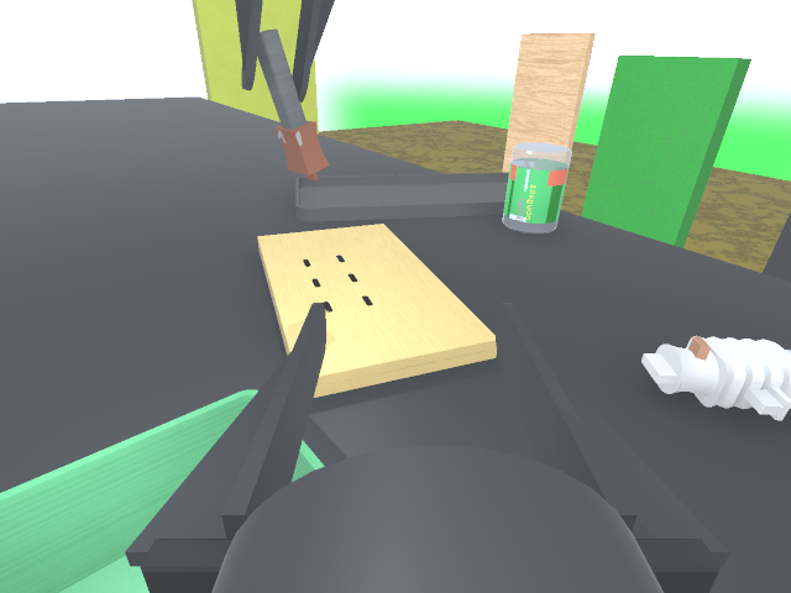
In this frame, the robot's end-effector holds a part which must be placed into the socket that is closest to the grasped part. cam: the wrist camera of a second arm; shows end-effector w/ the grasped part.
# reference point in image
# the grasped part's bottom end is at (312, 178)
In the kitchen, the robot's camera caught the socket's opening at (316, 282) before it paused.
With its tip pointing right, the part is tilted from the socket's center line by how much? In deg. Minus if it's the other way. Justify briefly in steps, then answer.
Tip at (312, 178)
50 mm back along its center line: (279, 81)
If it were straight, that would be at (305, 77)
The difference has a component of 26.0 px left
At about 2.09 px/mm, that's 26.0 / 2.09 = 12.4 mm
Its back end leans asin(12.4 / 50) = 14° that way, so its tip points right
=> 14
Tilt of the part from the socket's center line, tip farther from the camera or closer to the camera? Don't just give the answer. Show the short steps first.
If it were straight, the part would be seen about 76° from end-on
It's seen about 71° from end-on
Its back end leans 76 - 71 = 5° closer to the camera, so its tip points farther from the camera
=> Farther
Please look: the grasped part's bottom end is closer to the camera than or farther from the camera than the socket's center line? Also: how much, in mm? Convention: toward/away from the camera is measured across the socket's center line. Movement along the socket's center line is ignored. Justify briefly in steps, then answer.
Tip at (312, 178), socket at (316, 282)
Gap along the axis ≈ 62.7 mm
Pushed straight in, it lands at (318, 280)
Its miss has a component of 2.2 px farther from the camera
Scale that way ≈ 0.74 px/mm
Offset = 2.2 / 0.74 = 3.0 mm
=> 3.0 mm farther
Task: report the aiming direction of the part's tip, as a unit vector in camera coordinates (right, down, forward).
[0.20, 0.78, 0.59]
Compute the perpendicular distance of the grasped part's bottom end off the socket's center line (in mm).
3.3
